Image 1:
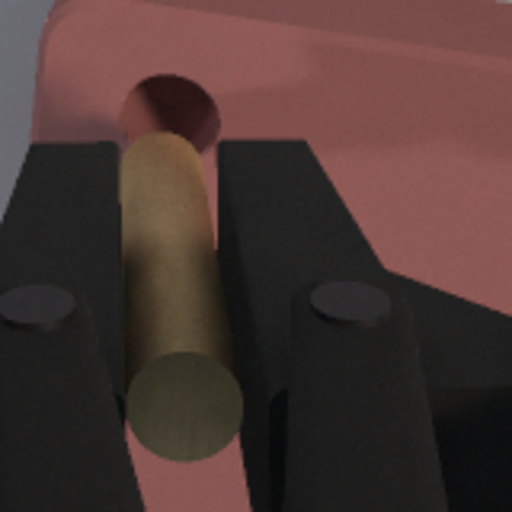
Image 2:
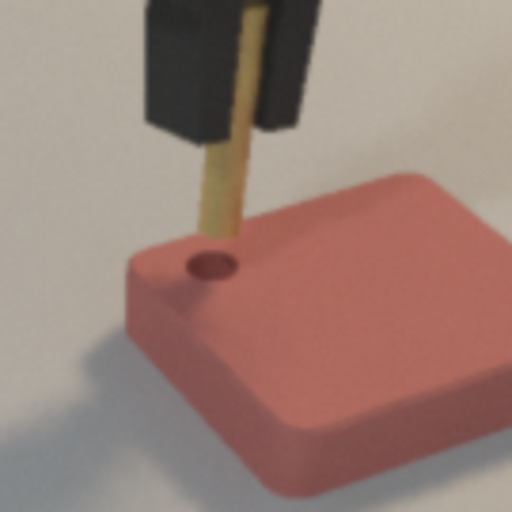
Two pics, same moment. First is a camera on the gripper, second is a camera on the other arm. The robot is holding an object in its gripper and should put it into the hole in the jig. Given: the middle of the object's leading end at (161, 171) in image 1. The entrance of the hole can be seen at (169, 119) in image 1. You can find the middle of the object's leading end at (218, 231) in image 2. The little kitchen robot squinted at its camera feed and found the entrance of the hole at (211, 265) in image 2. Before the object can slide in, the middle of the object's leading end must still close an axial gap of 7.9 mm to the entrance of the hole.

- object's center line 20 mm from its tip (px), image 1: (170, 271)
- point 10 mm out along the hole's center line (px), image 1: (158, 172)
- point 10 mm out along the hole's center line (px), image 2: (215, 217)
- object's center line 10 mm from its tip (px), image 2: (224, 176)
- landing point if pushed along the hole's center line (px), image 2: (215, 268)
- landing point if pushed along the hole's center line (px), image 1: (169, 130)
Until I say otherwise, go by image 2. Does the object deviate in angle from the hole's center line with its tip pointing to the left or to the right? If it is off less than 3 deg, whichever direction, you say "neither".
neither
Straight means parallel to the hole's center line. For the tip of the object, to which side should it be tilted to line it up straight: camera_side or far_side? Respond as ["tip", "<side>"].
["tip", "far_side"]
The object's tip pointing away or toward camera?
toward
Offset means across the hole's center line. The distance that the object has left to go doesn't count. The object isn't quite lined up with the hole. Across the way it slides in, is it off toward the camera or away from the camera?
toward
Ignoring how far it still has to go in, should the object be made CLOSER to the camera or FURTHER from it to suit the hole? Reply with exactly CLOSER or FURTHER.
FURTHER
